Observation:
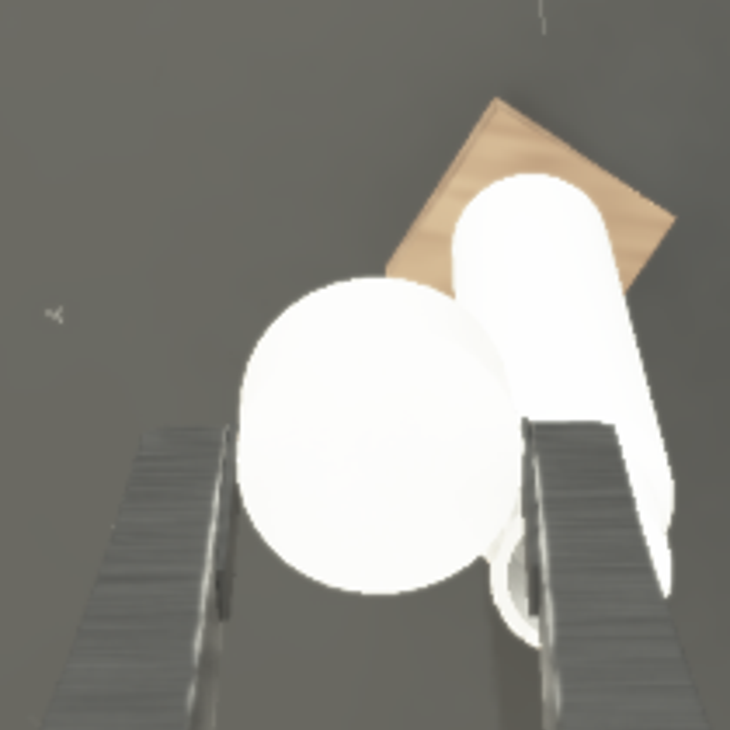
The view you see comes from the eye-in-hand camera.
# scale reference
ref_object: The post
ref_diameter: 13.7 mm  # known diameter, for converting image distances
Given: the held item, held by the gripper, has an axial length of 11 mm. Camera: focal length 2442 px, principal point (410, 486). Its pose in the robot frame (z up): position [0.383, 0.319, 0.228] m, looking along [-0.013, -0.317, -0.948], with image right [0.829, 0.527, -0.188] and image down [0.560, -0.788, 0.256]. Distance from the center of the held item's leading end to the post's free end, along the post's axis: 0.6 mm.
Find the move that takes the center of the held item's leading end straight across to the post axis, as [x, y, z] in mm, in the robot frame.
[19.9, -3.7, -4.5]
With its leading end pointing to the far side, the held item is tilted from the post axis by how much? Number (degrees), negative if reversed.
0.0
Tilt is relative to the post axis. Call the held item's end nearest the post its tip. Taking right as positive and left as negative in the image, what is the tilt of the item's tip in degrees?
-2.5°
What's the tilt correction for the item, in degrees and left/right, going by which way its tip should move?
2.5° right
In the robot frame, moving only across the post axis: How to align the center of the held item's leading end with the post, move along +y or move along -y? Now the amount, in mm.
3.7 mm -y
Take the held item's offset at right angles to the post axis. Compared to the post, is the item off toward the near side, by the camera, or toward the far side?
Toward the near side, 14.9 mm.
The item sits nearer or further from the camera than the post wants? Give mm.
Nearer, 14.9 mm.
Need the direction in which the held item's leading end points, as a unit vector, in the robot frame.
[-0.25, -0.02, -0.97]
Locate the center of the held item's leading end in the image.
(376, 406)
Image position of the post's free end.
(581, 576)
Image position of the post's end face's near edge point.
(576, 492)
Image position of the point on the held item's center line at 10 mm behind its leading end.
(380, 455)
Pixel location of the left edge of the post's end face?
(490, 582)
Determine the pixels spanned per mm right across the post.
13.3
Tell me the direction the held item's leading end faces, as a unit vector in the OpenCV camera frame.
[-0.04, -0.37, 0.93]
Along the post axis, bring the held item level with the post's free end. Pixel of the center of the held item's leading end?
(376, 403)
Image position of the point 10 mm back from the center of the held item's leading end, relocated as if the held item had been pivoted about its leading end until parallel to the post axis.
(374, 455)
